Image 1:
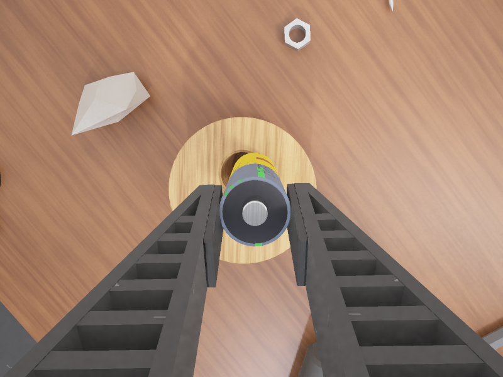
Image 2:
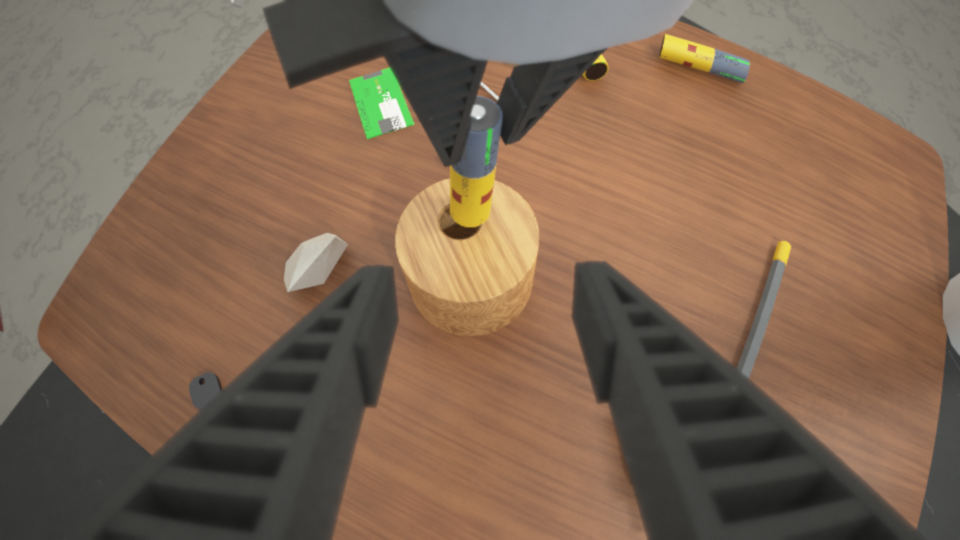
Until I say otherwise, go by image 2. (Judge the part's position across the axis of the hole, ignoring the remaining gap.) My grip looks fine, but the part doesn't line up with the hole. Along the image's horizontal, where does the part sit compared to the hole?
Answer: To the right of it.

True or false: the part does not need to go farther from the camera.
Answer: True

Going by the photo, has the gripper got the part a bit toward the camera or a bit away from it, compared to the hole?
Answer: A bit away from the camera, 2 mm.

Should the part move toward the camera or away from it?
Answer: toward

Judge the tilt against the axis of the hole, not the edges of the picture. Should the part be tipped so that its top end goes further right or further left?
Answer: left
